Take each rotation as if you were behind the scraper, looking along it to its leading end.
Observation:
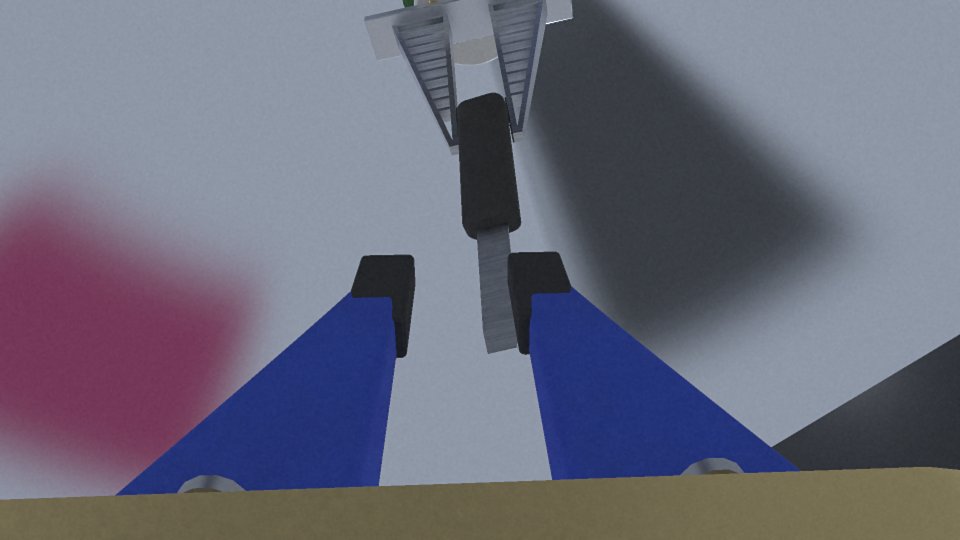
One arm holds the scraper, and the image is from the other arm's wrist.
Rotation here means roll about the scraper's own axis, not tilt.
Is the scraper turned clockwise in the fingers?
Yes

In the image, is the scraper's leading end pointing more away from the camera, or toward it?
Toward

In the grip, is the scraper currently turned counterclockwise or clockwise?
Clockwise
